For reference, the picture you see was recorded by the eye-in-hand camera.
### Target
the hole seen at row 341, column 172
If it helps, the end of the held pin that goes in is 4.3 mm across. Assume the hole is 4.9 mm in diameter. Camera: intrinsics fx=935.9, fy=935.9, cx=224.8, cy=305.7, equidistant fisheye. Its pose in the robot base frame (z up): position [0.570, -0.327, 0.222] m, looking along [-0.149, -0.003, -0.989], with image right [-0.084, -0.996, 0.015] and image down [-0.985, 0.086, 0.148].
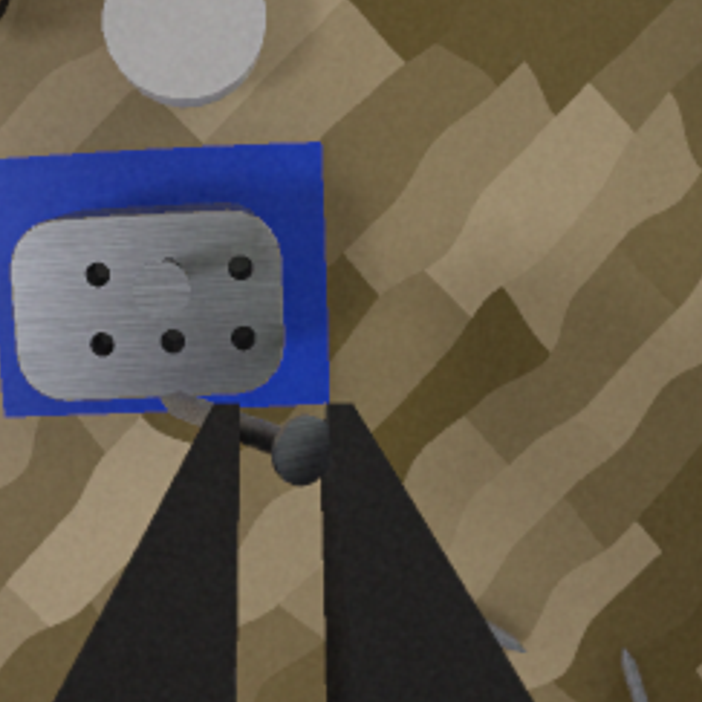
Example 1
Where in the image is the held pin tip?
[161, 397]
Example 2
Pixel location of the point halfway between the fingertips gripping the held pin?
[281, 429]
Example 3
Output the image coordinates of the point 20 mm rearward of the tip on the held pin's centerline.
[220, 419]
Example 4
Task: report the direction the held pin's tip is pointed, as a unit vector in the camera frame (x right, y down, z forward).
[-0.50, -0.08, 0.86]
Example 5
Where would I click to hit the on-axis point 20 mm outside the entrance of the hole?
[168, 362]
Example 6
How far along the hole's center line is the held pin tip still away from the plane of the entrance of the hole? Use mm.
Hard to tell when looking along the axis: roughly 17 to 36 mm. A look from the side would settle it.
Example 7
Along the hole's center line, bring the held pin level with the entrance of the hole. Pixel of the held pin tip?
[168, 365]
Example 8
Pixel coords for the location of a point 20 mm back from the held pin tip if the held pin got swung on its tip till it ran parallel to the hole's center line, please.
[154, 430]
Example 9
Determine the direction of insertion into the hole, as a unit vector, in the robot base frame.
[0.00, 0.00, -1.00]
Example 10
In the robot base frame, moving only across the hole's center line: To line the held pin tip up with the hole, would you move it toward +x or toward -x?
+x
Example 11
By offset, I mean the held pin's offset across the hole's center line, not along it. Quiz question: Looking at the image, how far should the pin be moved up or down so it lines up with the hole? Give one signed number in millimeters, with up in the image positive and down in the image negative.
+4.8 mm
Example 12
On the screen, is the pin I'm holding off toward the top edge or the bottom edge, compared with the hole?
bottom
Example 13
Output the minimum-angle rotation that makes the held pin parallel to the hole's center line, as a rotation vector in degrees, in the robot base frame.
[-29, 0, 0]
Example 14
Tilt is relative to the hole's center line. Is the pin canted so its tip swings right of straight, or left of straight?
Left
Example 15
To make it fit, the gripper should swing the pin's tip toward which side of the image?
Right
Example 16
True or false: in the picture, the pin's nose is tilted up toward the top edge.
False
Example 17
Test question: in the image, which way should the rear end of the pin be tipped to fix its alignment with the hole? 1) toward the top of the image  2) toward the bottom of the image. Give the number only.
2
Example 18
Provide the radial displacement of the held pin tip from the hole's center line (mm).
4.9
